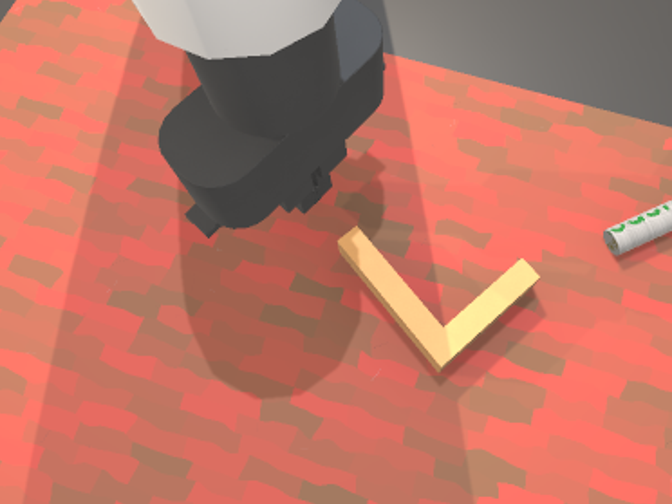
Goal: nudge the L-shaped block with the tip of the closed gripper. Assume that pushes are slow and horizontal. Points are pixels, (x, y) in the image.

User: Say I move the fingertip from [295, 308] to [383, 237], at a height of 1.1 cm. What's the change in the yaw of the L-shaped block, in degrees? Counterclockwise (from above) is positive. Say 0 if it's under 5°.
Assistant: -30
